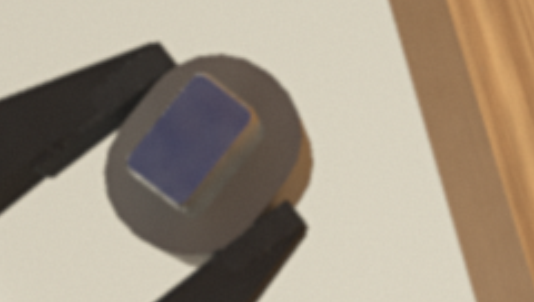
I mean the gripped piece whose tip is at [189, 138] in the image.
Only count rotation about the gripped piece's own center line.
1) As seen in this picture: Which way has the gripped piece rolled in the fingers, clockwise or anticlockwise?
anticlockwise
